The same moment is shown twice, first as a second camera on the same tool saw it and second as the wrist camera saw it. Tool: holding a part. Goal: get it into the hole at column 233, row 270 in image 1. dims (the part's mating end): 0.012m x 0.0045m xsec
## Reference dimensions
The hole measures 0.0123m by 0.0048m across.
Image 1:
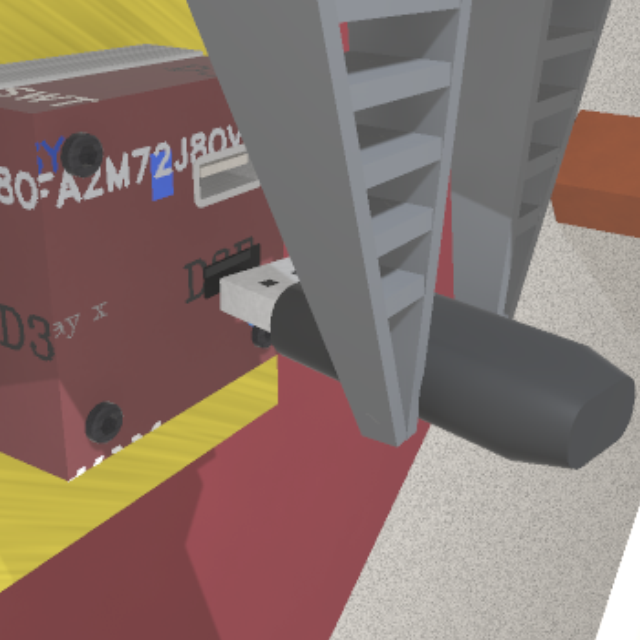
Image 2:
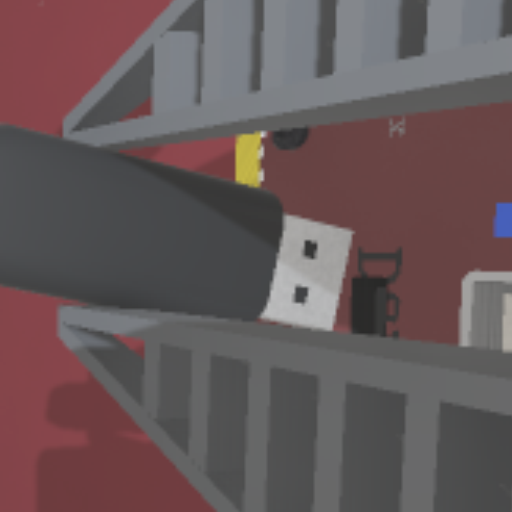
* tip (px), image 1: (255, 282)
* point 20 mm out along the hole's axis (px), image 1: (351, 301)
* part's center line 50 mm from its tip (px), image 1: (584, 414)
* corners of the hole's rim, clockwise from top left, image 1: (202, 267), (260, 242), (260, 273), (204, 300)
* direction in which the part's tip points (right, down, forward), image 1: [-0.76, -0.22, 0.61]
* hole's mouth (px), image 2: (367, 325)
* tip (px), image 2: (326, 280)
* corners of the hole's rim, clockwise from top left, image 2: (351, 275), (388, 277), (384, 377), (348, 371)
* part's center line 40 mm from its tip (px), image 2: (33, 213)
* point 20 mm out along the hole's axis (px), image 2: (232, 330)
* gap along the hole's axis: 8.9 mm
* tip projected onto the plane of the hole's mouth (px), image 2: (386, 278)
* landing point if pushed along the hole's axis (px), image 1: (204, 269)

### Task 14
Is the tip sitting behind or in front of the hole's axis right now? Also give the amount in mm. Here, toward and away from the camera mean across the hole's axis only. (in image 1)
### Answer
in front, 6.3 mm

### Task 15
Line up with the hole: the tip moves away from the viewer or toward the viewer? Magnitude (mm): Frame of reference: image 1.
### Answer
away, 6.3 mm

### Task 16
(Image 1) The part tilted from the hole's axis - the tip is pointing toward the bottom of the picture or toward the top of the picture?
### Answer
up

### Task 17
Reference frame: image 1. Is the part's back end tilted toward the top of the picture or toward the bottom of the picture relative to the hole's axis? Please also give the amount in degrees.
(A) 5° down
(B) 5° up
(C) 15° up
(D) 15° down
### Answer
A

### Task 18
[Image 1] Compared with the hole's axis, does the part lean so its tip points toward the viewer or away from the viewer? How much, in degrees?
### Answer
away, 10°

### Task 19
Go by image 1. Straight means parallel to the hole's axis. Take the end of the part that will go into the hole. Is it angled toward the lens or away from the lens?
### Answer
Away from the lens

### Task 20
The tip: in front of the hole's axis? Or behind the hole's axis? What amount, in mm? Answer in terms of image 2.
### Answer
in front, 2.7 mm

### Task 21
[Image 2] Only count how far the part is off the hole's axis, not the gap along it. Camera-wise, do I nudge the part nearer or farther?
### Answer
farther
